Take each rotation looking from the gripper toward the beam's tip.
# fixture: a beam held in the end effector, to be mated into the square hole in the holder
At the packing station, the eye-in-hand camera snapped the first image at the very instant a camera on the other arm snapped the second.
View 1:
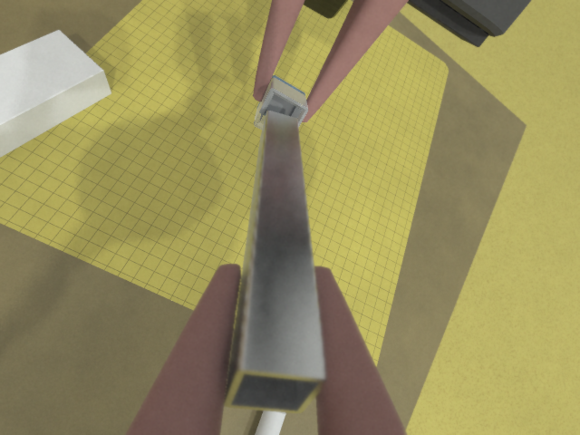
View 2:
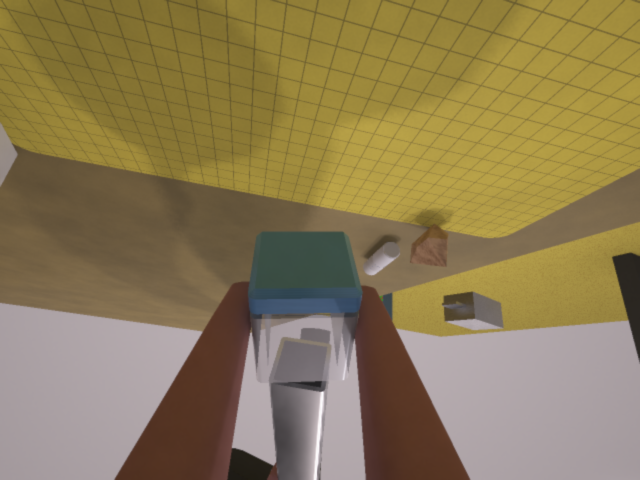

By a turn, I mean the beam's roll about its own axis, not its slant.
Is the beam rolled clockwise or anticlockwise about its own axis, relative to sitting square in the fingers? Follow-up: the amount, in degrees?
Clockwise, 13°
